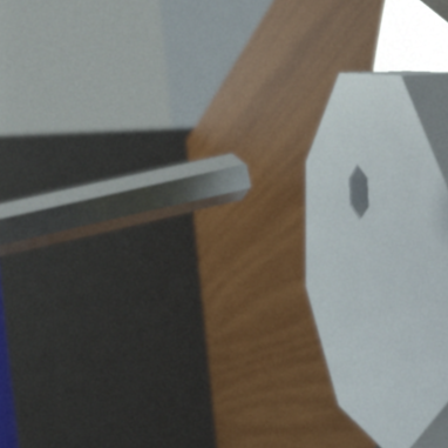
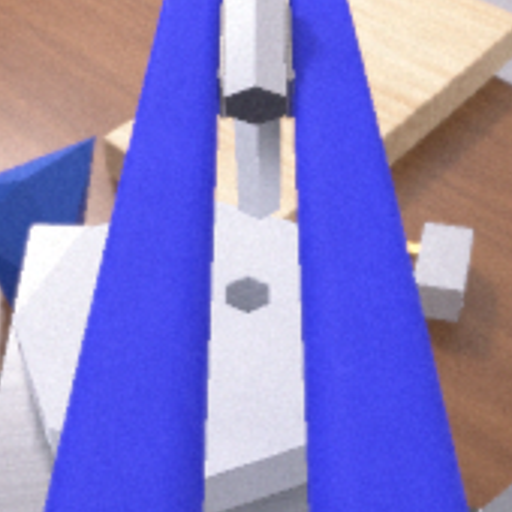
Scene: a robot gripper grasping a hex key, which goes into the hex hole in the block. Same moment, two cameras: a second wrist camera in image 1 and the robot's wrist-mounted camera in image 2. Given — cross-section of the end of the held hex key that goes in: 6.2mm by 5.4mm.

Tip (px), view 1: (239,176)
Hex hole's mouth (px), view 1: (358,192)
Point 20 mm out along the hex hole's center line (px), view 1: (201,198)
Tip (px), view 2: (259,200)
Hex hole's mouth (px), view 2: (247,293)
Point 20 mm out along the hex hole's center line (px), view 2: (246,183)
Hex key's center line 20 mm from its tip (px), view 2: (257,112)
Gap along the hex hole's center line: 0.015 m
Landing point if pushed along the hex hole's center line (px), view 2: (259,279)
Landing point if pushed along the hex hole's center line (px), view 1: (352,171)

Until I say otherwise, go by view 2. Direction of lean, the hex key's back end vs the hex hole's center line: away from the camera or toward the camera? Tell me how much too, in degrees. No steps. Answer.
18° toward

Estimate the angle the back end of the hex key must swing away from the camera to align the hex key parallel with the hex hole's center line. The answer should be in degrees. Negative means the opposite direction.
+18

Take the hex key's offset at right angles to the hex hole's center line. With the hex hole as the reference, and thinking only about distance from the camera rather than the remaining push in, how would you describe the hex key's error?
Further from the camera than the target
